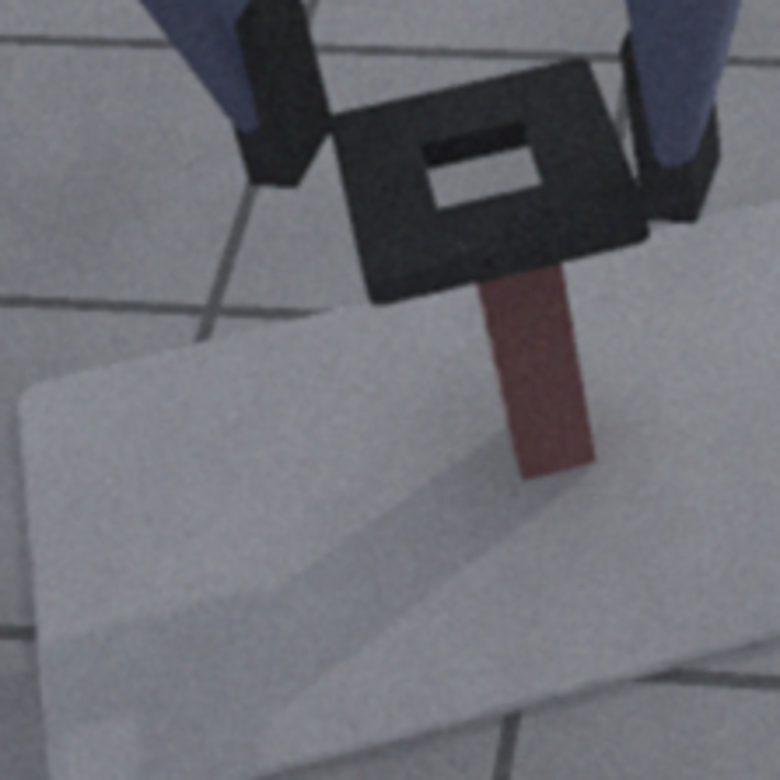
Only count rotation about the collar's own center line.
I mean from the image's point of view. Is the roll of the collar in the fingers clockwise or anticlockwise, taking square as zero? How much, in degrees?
Anticlockwise, 28°

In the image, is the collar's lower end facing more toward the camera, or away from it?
Away

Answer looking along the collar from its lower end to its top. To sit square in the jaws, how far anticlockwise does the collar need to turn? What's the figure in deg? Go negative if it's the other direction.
28

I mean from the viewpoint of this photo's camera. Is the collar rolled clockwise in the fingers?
No
